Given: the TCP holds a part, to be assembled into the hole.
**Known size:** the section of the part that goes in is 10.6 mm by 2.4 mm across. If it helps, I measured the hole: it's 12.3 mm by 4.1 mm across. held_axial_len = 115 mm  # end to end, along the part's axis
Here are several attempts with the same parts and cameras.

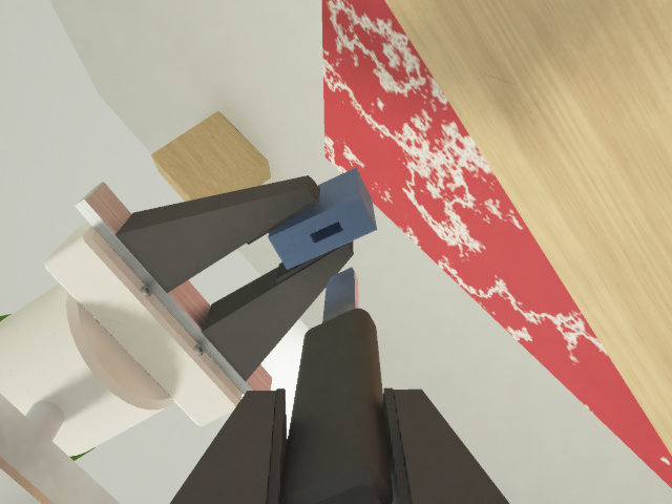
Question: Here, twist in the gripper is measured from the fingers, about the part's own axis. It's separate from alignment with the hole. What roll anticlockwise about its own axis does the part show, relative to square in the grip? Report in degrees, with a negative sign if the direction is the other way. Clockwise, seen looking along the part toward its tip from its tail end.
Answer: +27.7

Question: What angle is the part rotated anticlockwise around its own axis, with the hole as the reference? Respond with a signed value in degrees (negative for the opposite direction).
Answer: +1.4

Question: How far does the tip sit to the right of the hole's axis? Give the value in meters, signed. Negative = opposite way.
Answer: +0.006

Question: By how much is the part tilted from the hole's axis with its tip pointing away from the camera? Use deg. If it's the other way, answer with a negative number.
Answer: +7.8

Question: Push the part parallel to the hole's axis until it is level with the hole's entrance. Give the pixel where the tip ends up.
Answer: (341, 242)

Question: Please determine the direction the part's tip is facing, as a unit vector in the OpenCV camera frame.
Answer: [0.03, -0.31, 0.95]

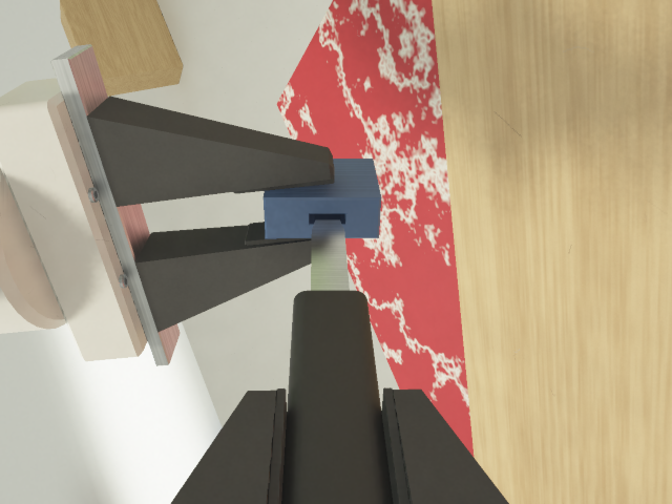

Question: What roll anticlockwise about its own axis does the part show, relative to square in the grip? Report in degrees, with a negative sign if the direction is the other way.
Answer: 0.0

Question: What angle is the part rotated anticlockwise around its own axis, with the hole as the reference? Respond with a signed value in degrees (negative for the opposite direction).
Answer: 0.0

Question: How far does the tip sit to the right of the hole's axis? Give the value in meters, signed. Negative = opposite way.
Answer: 0.000

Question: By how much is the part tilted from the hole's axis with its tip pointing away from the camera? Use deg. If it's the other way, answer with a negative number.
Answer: 0.0

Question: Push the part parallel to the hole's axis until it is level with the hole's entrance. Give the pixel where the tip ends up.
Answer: (327, 219)

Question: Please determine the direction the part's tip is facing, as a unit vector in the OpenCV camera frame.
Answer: [-0.02, -0.51, 0.86]

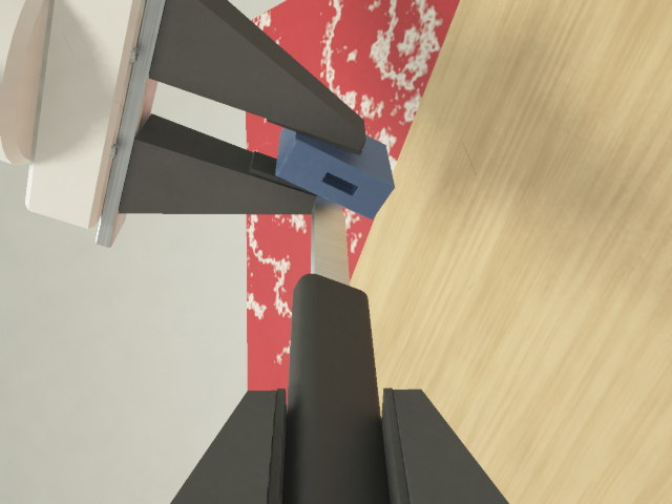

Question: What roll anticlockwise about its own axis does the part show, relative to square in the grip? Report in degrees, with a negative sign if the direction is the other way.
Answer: -24.8

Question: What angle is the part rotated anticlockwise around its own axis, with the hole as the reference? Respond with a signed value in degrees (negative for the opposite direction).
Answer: +3.4

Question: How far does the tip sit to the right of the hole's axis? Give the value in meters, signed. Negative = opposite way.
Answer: -0.004

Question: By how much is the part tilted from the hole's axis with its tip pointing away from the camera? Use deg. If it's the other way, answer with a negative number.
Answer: 0.0

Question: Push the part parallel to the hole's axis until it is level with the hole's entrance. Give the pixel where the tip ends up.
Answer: (327, 180)

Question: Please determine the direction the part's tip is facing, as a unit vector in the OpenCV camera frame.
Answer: [-0.02, -0.58, 0.81]

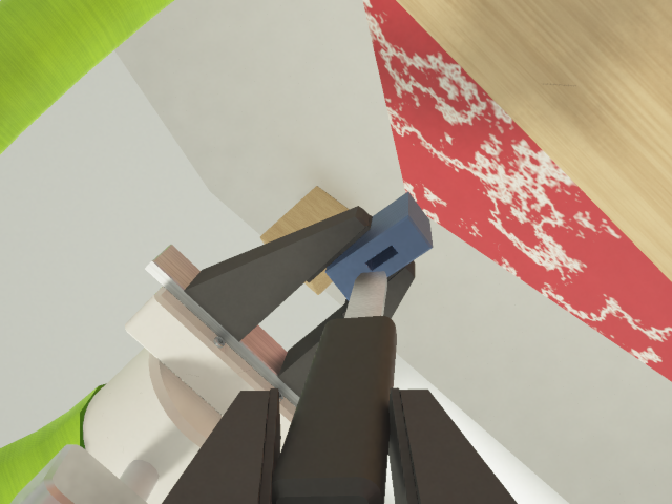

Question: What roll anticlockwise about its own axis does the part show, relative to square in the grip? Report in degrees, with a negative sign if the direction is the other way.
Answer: +8.2

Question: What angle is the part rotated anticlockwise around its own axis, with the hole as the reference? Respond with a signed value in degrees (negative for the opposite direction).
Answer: -29.7

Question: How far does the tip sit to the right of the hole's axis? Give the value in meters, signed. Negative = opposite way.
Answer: -0.002

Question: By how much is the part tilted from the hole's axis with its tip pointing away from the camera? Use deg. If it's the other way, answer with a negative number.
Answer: +2.1

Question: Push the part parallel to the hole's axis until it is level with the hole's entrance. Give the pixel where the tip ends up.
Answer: (375, 254)

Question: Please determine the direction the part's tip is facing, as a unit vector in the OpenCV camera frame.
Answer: [0.14, -0.31, 0.94]

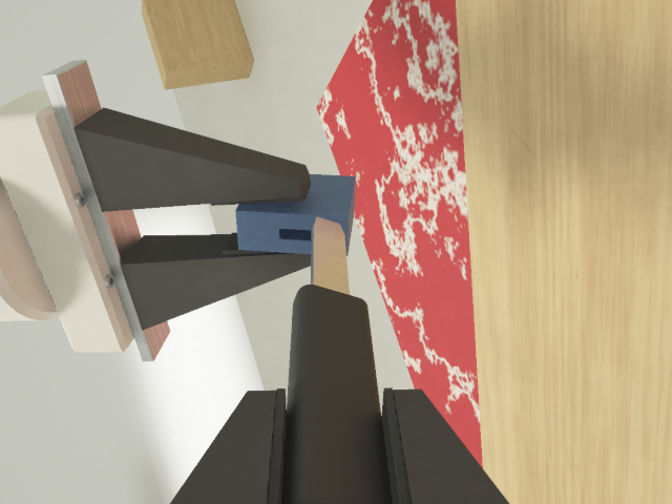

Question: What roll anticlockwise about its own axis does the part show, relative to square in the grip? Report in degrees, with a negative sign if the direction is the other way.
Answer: -19.4

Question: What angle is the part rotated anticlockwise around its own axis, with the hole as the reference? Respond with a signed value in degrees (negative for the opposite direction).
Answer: -19.4

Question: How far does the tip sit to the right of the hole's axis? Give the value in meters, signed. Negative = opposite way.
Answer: +0.009

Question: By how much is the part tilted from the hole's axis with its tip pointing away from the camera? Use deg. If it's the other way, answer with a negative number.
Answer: +2.1

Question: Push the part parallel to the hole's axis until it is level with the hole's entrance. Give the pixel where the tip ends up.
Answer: (328, 217)

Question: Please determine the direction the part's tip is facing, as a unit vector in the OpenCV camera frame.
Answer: [-0.02, -0.51, 0.86]
